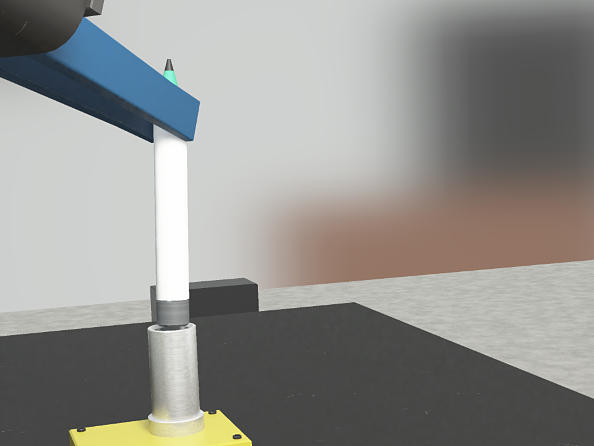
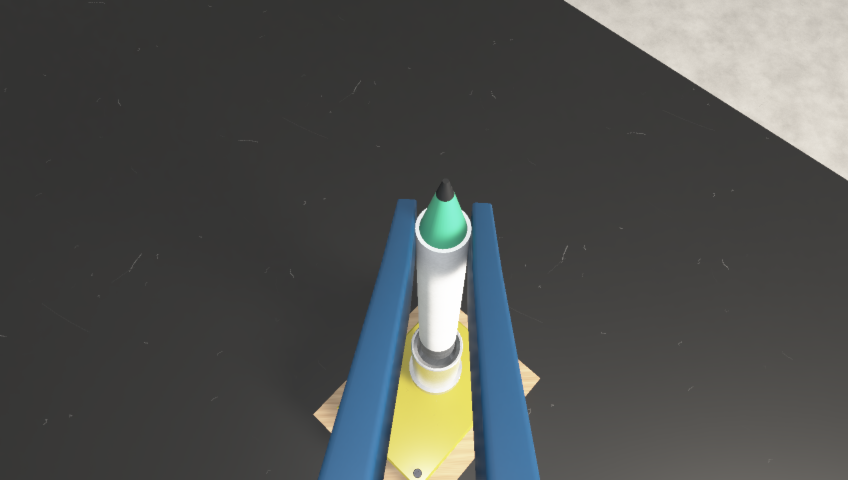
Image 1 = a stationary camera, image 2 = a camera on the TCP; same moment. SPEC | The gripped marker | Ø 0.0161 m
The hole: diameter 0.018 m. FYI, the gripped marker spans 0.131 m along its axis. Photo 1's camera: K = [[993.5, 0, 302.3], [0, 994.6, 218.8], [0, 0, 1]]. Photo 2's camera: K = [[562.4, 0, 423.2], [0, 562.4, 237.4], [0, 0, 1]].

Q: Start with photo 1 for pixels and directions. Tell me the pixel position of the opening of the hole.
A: (171, 326)
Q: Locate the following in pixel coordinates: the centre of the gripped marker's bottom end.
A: (173, 325)
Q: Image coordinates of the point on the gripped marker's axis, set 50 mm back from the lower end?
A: (171, 223)
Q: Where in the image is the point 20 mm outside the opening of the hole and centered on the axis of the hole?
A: (169, 286)
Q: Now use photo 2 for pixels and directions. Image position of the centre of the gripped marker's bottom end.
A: (437, 342)
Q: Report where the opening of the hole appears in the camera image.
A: (436, 345)
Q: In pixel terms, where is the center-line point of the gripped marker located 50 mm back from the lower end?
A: (439, 301)
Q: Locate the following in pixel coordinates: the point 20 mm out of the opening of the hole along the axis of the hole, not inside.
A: (437, 333)
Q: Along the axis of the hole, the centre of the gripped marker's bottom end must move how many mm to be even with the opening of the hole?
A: 0.6 mm
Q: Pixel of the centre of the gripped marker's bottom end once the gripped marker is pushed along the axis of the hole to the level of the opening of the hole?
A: (437, 342)
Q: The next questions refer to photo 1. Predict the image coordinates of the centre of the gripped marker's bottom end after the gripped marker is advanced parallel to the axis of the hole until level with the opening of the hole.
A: (173, 326)
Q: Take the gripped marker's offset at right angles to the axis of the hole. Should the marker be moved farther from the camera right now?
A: No
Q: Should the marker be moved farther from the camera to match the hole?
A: No
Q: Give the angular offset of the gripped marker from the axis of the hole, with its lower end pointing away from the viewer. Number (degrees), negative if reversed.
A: -3
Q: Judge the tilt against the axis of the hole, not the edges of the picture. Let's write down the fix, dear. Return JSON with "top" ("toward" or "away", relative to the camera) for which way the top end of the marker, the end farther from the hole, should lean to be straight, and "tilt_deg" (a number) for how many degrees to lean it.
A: {"top": "toward", "tilt_deg": 3}
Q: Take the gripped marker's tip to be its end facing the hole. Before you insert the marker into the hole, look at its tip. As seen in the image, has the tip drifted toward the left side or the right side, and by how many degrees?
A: The left side, 2 degrees
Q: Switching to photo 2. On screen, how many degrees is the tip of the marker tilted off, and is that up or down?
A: 3°, down
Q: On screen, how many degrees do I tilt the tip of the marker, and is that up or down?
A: 3°, up
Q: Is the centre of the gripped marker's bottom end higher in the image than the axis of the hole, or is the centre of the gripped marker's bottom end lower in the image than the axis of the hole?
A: higher
